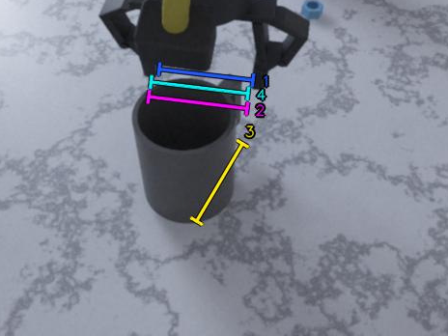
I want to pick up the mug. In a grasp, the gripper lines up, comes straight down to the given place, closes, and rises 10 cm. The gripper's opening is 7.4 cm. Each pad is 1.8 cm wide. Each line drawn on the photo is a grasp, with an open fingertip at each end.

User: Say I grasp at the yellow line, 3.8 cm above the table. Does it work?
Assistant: No
